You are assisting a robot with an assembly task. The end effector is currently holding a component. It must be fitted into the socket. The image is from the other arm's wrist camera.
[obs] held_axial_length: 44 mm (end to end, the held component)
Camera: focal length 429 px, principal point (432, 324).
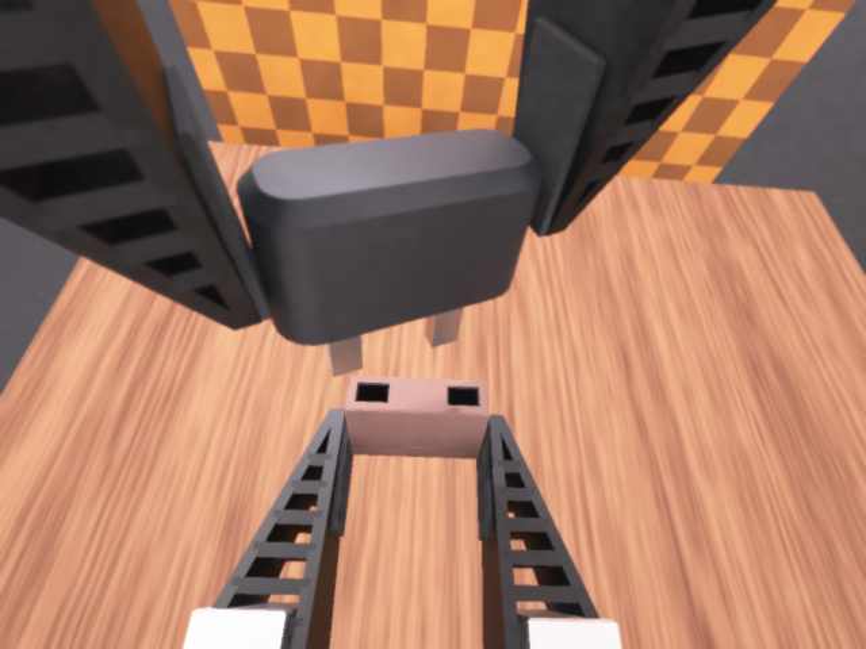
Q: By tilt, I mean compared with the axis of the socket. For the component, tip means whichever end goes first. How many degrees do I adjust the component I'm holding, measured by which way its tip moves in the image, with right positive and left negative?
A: 2.1°
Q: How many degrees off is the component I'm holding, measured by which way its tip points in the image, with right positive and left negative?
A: -2.1°
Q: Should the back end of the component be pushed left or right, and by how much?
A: Left, 2.1°
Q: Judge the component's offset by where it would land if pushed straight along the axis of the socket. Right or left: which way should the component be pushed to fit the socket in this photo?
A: It should be pushed to the right.
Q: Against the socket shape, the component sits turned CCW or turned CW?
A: CCW
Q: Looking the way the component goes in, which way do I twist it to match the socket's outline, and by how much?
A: Clockwise, 25.5°
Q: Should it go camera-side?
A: Yes.
